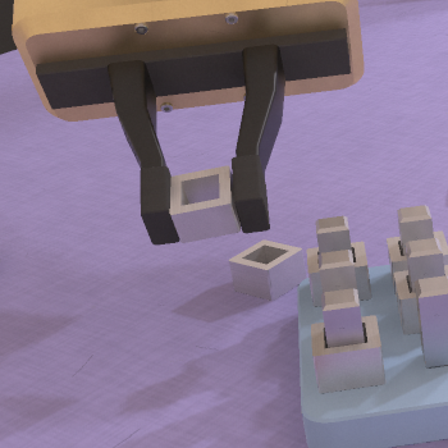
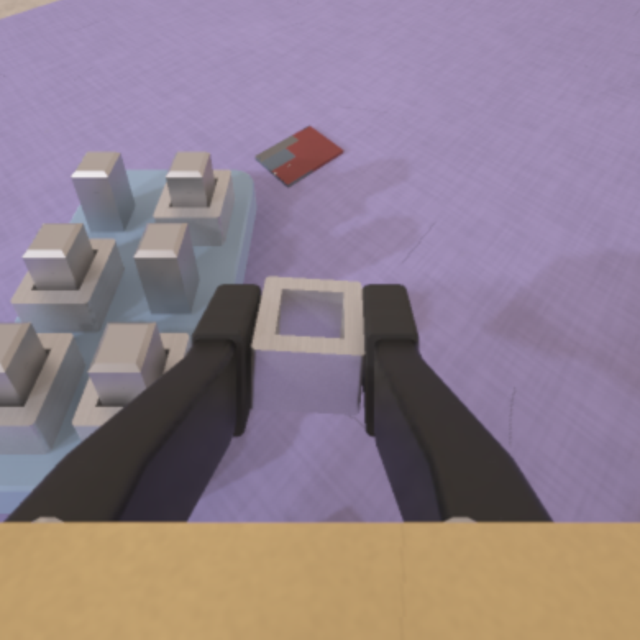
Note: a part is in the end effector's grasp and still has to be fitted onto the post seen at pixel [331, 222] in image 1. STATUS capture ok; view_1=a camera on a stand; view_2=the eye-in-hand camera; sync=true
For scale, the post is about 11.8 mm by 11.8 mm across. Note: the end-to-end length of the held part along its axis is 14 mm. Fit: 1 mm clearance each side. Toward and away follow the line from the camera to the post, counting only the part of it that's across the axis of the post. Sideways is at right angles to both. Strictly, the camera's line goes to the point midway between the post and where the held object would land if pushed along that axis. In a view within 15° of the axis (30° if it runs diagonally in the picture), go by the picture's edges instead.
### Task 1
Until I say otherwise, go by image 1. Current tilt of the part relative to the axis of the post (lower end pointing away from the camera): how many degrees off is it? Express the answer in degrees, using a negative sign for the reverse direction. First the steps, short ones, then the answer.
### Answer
Lower end at (210,218)
10 mm back along its center line: (203,198)
If it were straight, that would be at (205,193)
The difference has a component of 3.0 px nearer to the camera
At about 0.99 px/mm, that's 3.0 / 0.99 = 3.0 mm
Its back end leans asin(3.0 / 10) = 17° that way, so its lower end points further from the camera
Final answer: +17
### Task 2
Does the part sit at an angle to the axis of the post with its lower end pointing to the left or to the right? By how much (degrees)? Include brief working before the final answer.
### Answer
Lower end at (210,218)
10 mm back along its center line: (203,198)
If it were straight, that would be at (205,193)
The difference has a component of 2.7 px to the left
At about 2.81 px/mm, that's 2.7 / 2.81 = 1.0 mm
Its back end leans asin(1.0 / 10) = 6° that way, so its lower end points to the right
Final answer: right, 6°
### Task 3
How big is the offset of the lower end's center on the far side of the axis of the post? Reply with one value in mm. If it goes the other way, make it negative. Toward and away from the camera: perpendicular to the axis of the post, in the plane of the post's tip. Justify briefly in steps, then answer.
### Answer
Image 1: lower end at (210,218), post at (331,222)
Image 2: lower end at (307,368), post at (122,343)
Let g be the gap along the axis, d the offset away from image 1's camera, and s the offset to the right in image 1
s ≈ -43.1 mm
In image 1 it looks 7.3 mm out along the axis: 0.92 g + 0.39 d + 0.02 s = 7.3
In image 2 it looks -23.6 mm out along the axis: 0.59 g - 0.69 d + 0.43 s = -23.6
Solving: g = 4.2 mm, d = 11.0 mm
Final answer: +11.0
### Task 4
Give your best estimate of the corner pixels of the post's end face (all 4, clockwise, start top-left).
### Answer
(318,219), (343,215), (344,225), (319,228)
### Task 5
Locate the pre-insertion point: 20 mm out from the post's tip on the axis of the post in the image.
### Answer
(324,171)
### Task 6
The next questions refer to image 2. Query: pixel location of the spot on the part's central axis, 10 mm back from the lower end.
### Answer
(310,329)
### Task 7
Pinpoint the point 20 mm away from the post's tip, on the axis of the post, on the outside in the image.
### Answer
(102,289)
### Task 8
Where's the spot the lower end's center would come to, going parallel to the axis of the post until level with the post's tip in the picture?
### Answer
(308,379)
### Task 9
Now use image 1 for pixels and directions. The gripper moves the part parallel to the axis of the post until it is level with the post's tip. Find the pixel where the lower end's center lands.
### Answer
(212,229)
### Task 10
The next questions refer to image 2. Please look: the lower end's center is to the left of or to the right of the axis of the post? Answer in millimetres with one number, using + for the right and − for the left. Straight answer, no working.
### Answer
+36.8
